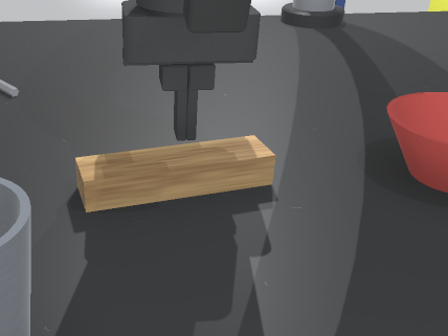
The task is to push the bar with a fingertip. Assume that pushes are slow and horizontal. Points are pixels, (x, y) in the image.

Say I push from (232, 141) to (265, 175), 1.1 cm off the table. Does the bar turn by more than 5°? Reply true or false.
true
